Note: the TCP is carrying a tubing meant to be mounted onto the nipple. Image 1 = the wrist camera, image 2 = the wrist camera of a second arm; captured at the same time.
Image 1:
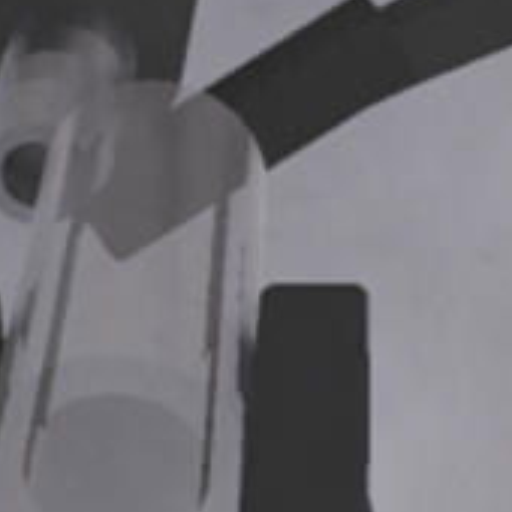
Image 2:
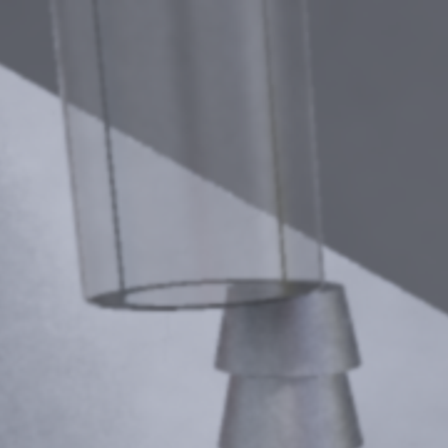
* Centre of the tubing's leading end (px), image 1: (155, 180)
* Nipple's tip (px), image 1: (35, 175)
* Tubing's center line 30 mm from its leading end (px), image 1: (126, 401)
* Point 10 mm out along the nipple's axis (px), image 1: (16, 235)
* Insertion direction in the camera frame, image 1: [0.01, -0.49, 0.87]
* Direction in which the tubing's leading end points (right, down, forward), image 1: [-0.01, -0.52, 0.85]
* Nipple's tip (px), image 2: (285, 286)
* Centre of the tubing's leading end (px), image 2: (204, 294)
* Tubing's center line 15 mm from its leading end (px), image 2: (184, 53)
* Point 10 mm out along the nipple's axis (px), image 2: (280, 136)
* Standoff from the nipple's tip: 0.5 mm
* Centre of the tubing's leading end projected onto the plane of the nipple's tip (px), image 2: (205, 300)
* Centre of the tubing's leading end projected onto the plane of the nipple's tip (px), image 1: (156, 178)
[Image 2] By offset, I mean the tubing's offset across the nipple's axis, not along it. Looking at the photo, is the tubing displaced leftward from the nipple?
Yes
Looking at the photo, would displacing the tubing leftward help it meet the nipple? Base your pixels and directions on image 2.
No
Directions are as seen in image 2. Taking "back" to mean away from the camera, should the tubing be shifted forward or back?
back
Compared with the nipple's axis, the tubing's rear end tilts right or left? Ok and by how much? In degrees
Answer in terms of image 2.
Left, 2°
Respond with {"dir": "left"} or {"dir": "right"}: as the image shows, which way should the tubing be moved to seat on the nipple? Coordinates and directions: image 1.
{"dir": "left"}
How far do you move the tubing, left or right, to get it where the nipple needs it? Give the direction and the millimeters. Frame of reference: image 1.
8.2 mm left
